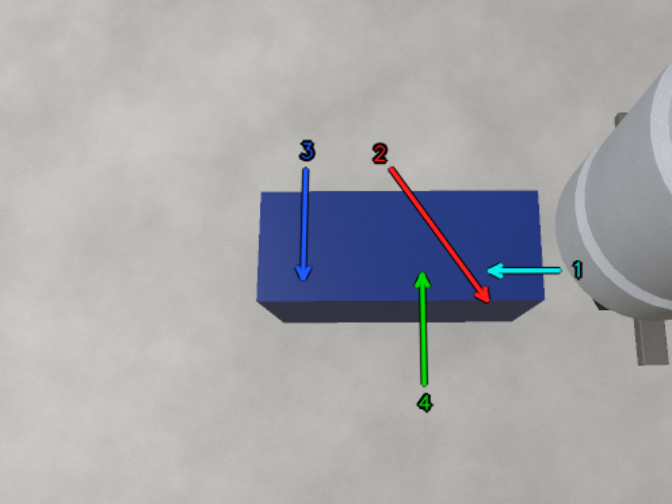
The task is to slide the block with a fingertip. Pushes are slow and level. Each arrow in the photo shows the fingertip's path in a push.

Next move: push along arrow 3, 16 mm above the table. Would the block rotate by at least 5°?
Yes.
